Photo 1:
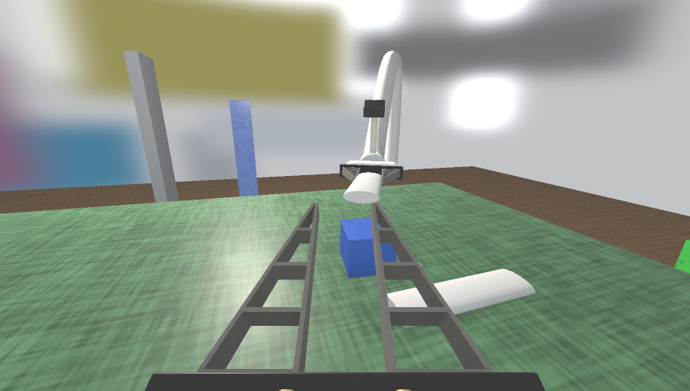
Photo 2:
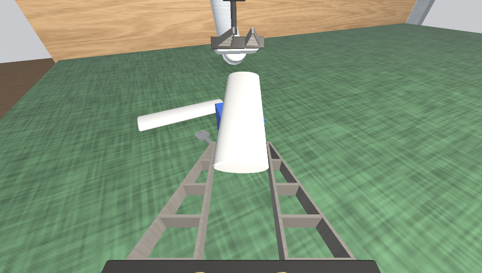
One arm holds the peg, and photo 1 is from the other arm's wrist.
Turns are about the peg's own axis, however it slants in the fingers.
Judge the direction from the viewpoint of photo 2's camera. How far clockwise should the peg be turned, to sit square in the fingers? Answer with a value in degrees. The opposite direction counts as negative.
0

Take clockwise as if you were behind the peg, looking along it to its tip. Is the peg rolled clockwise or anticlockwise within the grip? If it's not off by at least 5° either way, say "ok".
ok

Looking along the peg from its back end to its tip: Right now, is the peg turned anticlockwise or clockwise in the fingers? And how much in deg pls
0°
